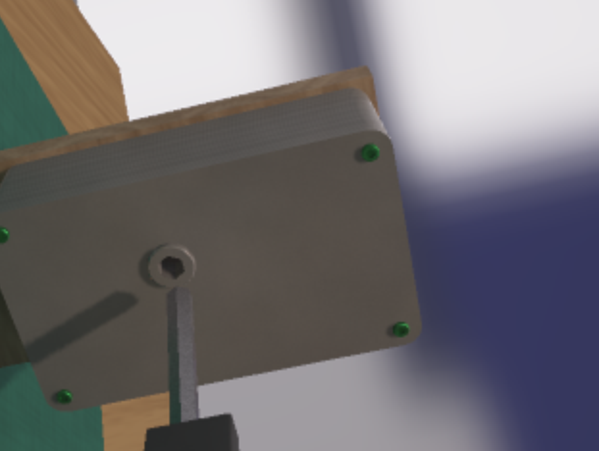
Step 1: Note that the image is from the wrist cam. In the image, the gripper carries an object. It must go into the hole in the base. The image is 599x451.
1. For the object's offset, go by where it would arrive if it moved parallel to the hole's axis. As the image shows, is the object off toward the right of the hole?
Yes
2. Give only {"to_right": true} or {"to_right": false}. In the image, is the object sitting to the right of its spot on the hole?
{"to_right": true}
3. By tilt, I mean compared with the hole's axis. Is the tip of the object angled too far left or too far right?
Too far left
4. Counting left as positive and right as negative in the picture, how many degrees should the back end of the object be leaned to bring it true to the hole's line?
4°
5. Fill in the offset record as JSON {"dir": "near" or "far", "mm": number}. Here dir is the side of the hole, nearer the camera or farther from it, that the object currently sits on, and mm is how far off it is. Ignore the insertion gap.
{"dir": "far", "mm": 3}
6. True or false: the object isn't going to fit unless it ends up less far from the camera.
True
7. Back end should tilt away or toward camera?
toward
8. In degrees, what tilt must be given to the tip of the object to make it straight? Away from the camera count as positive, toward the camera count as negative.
+12°
